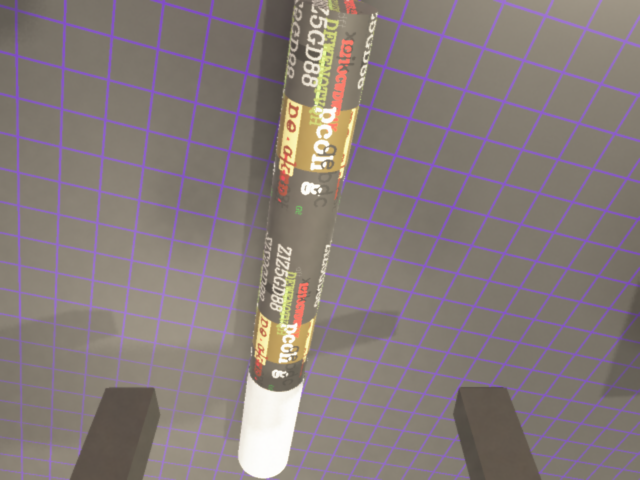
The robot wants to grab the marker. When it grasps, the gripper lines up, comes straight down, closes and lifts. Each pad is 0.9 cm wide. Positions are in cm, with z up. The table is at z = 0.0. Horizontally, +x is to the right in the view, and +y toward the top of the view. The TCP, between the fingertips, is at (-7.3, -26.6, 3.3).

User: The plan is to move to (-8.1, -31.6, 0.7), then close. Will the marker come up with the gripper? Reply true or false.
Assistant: true

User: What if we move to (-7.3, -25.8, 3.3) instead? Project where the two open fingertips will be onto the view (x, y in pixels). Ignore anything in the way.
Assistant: (152, 372) and (460, 371)
